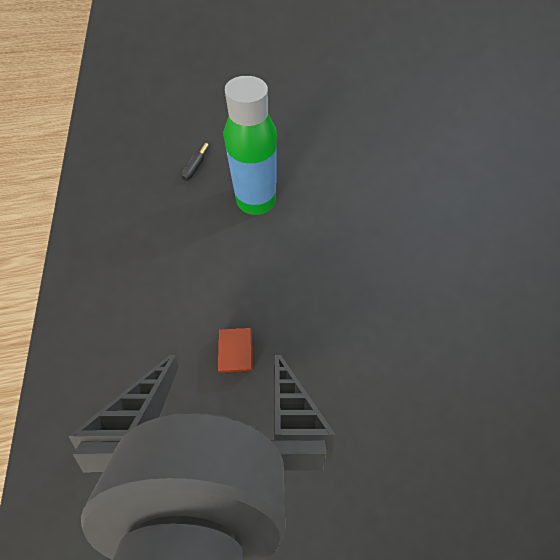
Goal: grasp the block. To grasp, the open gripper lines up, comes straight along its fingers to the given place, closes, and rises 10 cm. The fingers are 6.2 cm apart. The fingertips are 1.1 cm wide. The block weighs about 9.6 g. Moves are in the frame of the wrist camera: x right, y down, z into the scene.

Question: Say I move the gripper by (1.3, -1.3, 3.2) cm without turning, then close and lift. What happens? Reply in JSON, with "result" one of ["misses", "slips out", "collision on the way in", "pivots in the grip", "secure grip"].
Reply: {"result": "secure grip"}

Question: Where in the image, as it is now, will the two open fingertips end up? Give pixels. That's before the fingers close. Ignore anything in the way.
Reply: (211, 331) and (292, 331)
